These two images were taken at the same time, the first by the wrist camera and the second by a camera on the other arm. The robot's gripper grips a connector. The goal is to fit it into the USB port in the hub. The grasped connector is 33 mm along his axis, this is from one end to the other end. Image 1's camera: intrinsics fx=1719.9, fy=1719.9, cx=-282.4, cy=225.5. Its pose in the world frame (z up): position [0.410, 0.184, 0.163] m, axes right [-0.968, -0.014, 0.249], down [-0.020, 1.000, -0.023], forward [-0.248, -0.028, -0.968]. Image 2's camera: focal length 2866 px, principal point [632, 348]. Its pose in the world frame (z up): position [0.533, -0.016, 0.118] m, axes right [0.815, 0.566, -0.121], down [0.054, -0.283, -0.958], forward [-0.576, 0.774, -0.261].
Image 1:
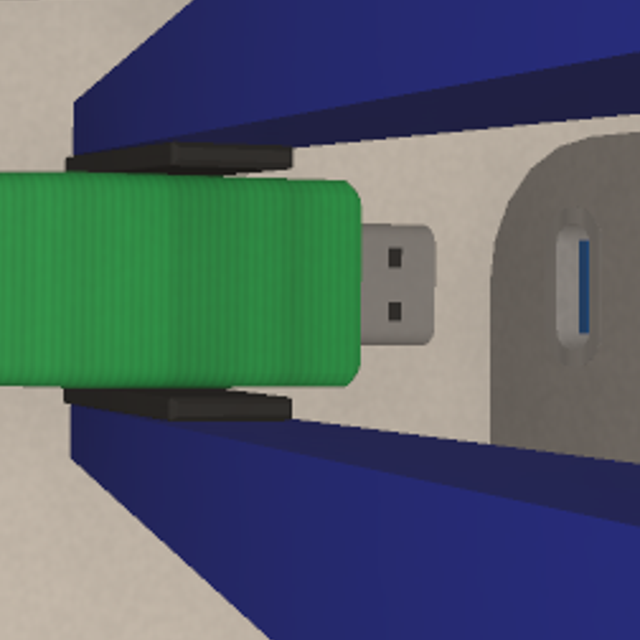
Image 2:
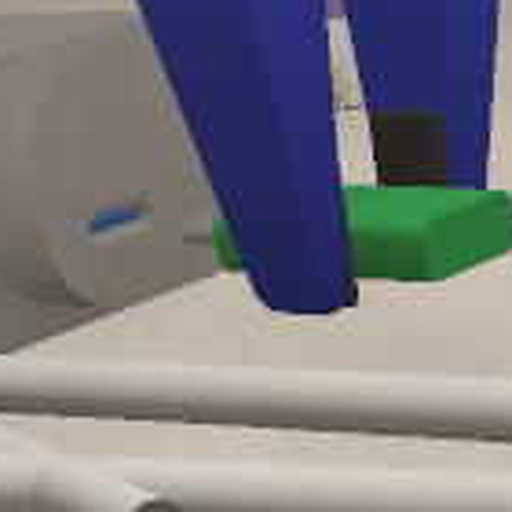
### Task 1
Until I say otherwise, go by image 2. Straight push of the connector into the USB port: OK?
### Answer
Yes. It's lined up and straight, so guide it straight in.
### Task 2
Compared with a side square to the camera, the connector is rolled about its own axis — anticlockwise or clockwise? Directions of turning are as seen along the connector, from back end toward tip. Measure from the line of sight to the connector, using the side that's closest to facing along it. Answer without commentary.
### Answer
anticlockwise
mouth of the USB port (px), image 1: [573, 287]
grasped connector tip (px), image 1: [425, 285]
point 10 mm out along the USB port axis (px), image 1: [451, 285]
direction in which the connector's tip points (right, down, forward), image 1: [0.97, 0.02, 0.25]
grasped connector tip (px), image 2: [208, 224]
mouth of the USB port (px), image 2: [121, 222]
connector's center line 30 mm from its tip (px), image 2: [443, 234]
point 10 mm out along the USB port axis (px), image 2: [192, 225]
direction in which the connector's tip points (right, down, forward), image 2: [-0.82, -0.06, 0.58]
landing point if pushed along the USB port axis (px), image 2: [120, 220]
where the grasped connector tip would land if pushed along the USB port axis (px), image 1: [575, 287]
